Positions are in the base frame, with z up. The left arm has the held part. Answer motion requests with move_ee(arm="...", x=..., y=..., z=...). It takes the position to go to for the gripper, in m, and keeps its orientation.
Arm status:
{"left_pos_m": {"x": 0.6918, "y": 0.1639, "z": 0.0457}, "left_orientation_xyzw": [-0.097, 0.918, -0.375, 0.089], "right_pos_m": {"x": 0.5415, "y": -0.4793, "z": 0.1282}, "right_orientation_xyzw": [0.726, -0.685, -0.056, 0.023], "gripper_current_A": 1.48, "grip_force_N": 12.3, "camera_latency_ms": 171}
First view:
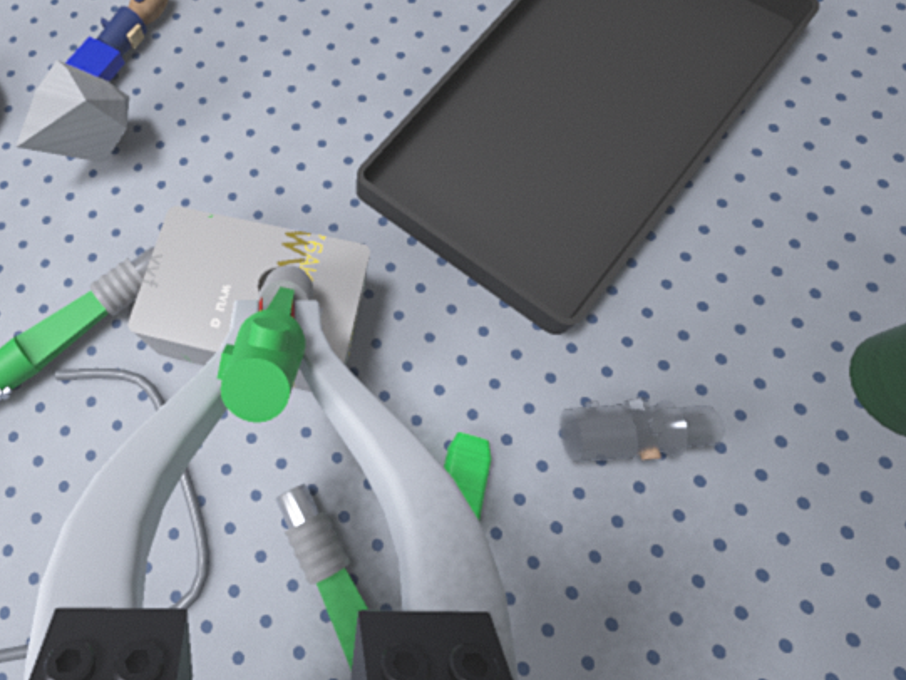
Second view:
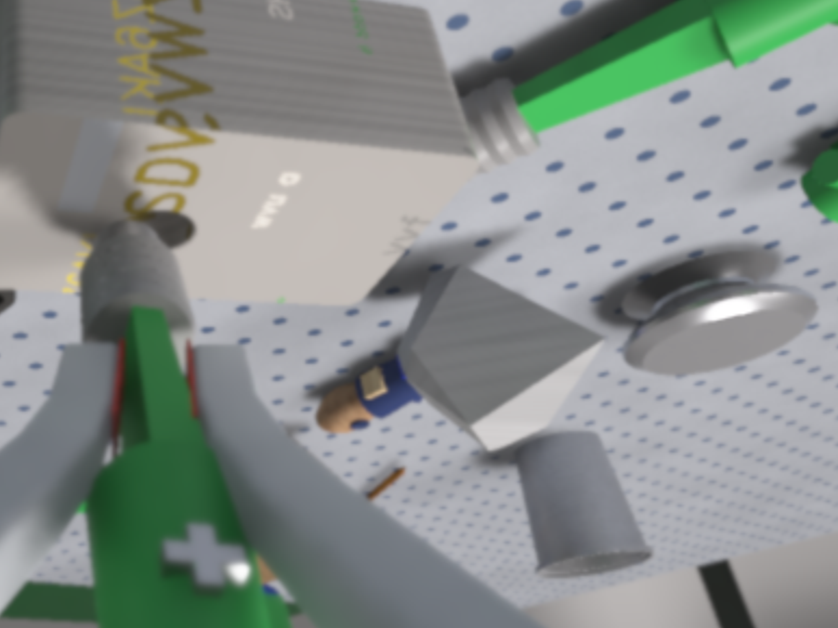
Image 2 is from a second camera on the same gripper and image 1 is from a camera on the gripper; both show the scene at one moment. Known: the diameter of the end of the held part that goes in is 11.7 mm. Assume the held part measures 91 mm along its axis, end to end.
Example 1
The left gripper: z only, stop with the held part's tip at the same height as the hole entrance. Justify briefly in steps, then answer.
Now at {"x": 0.6918, "y": 0.1639, "z": 0.0457}
Move by {"x": 0.0000, "y": 0.0000, "z": -0.0033}
x: 0.6918 + 0.0000 = 0.6918
y: 0.1639 + 0.0000 = 0.1639
z: 0.0457 - 0.0033 = 0.0424
Answer: move_ee(arm="left", x=0.6918, y=0.1639, z=0.0424)
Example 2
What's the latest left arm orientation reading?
[-0.097, 0.918, -0.375, 0.089]
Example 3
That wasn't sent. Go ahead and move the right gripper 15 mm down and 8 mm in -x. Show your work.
Now at {"x": 0.5415, "y": -0.4793, "z": 0.1282}
Move by {"x": -0.0080, "y": 0.0000, "z": -0.0150}
x: 0.5415 - 0.0080 = 0.5335
y: -0.4793 + 0.0000 = -0.4793
z: 0.1282 - 0.0150 = 0.1132
Answer: move_ee(arm="right", x=0.5335, y=-0.4793, z=0.1132)
